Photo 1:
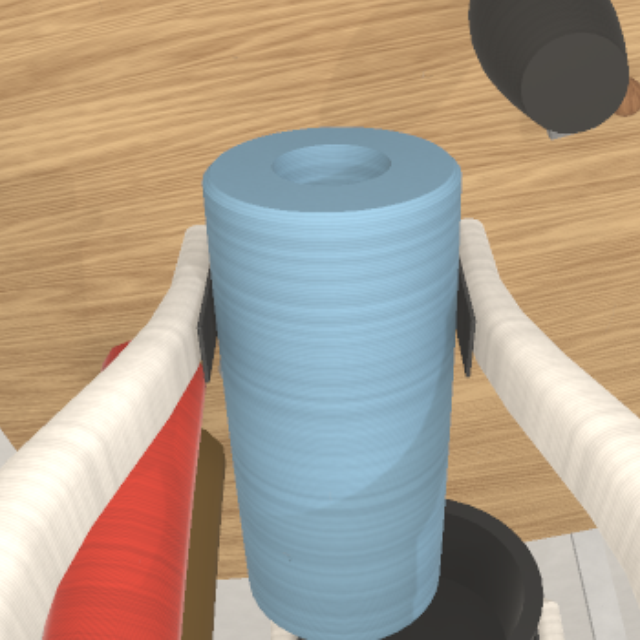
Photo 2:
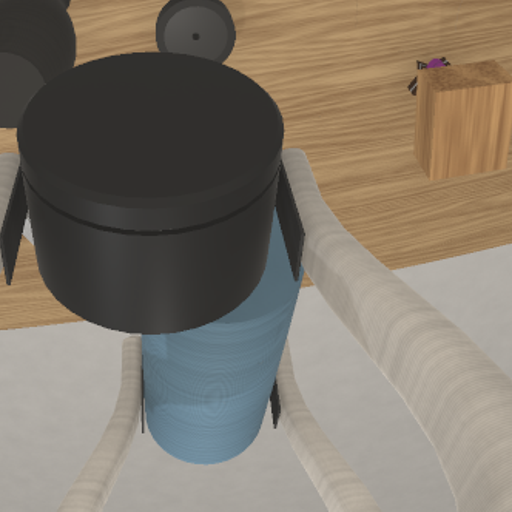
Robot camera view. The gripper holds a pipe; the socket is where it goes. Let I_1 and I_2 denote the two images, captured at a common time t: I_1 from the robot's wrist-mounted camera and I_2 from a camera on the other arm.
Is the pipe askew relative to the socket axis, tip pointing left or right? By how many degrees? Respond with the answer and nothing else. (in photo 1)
1° right
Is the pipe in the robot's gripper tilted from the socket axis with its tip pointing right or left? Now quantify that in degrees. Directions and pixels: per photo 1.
1° right
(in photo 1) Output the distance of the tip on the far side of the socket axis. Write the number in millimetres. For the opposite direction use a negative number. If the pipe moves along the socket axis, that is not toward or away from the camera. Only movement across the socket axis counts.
0
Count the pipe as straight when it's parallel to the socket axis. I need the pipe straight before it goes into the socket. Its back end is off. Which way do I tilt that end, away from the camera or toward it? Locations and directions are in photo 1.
Toward the camera.
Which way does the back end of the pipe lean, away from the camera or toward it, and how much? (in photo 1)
Away from the camera, 7 degrees.
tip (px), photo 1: [343, 570]
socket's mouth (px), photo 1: [421, 587]
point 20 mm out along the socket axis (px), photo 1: [427, 529]
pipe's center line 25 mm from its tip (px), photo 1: [341, 480]
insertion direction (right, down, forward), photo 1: [0.03, 0.88, 0.47]
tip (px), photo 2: [221, 251]
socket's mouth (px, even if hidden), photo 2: [151, 243]
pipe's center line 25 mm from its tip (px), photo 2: [215, 312]
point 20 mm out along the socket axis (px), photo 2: [152, 303]
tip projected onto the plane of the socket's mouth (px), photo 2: [223, 236]
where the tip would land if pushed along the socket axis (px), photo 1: [344, 583]
